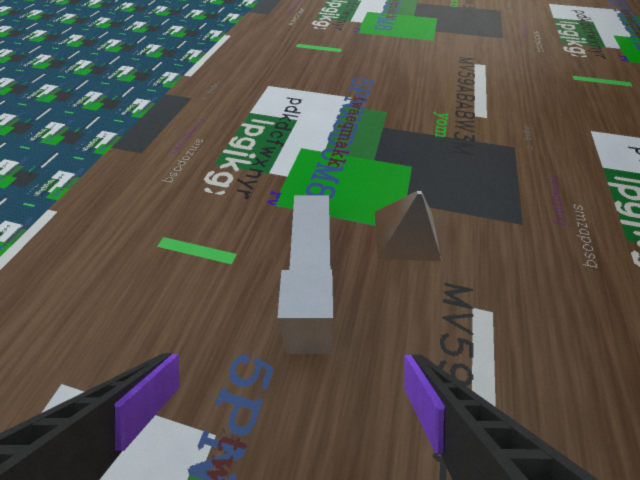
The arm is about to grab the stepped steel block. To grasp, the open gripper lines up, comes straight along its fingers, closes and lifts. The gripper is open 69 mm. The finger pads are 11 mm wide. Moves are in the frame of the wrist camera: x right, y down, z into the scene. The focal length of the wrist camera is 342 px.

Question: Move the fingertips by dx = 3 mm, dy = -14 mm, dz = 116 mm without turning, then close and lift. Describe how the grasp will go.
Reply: It's held firmly, and lifts cleanly.

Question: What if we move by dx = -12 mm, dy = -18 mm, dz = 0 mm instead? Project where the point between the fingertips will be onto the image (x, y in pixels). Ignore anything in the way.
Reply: [252, 313]

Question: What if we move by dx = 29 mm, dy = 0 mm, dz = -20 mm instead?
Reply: [403, 402]

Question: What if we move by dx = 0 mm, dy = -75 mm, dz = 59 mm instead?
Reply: [301, 167]

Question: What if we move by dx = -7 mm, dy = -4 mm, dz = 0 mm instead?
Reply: [268, 357]

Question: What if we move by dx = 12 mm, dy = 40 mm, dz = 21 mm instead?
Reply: [330, 459]

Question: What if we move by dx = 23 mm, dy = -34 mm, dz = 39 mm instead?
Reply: [353, 254]

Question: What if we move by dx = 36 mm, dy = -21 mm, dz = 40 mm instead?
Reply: [384, 284]

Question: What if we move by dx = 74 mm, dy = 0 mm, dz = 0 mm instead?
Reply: [531, 371]
